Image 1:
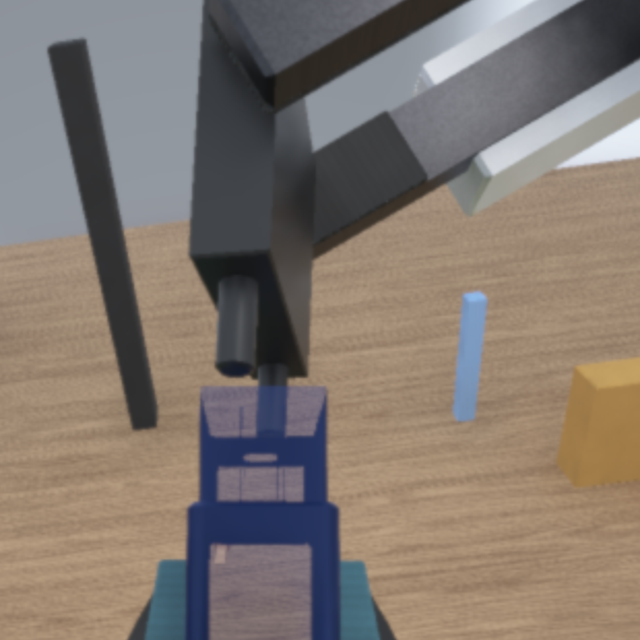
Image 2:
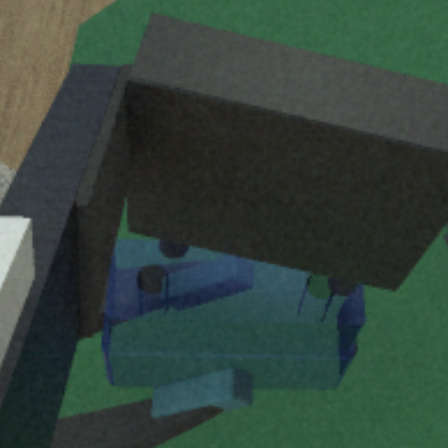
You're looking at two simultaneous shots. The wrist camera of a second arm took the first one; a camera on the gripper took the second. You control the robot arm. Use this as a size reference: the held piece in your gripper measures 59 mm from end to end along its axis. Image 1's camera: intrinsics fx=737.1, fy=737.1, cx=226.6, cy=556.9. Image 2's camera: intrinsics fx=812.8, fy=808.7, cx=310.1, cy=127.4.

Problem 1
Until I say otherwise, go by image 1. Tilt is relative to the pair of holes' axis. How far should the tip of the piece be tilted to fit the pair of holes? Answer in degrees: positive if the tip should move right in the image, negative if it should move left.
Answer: +2°

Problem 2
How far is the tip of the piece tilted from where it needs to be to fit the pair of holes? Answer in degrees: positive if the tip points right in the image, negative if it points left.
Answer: -2°

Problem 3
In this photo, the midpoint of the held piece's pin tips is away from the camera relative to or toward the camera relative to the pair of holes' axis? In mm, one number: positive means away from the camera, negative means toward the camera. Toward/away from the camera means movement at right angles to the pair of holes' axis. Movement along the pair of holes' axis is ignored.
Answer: 3

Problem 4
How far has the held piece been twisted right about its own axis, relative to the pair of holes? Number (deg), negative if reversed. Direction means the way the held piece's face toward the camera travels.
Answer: -10

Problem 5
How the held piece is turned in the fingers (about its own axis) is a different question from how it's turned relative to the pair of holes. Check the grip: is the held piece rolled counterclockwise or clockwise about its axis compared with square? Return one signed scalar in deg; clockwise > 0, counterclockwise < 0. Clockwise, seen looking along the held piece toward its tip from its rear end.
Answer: 11
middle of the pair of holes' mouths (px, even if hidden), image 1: (261, 435)
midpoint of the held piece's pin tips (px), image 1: (254, 409)
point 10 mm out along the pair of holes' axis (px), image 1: (262, 374)
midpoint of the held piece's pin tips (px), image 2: (258, 264)
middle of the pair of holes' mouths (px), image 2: (238, 281)
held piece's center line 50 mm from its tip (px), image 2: (306, 122)
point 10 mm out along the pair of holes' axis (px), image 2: (243, 258)
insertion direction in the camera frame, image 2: [-0.15, 0.57, 0.81]
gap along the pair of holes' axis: 5 mm
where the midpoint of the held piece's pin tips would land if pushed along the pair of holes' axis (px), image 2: (256, 276)
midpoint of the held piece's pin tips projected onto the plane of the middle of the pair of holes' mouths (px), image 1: (254, 440)

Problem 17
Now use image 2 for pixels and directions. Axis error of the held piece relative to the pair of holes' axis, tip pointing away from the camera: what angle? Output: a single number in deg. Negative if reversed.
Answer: 2
